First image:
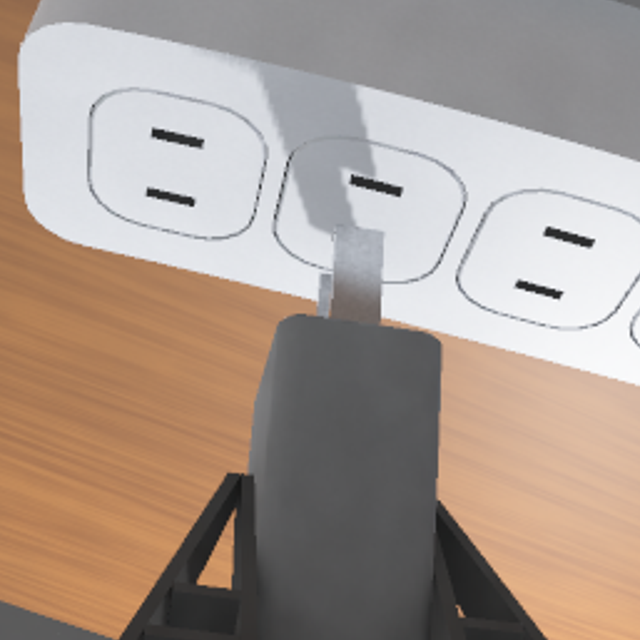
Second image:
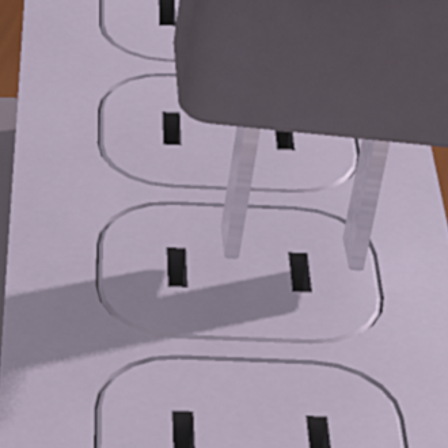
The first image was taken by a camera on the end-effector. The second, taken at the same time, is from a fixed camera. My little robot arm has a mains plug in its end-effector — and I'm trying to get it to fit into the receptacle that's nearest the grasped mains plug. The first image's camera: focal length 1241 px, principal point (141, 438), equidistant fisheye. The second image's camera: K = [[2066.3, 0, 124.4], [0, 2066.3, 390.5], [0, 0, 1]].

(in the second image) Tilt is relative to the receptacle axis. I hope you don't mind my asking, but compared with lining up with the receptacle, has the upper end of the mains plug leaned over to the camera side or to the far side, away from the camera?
Far side
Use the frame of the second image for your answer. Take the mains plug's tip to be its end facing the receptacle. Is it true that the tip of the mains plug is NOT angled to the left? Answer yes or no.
no
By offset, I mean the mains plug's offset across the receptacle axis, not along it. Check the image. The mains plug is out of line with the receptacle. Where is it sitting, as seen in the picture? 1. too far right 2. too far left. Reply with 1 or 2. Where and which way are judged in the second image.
1
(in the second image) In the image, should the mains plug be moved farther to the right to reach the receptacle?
No
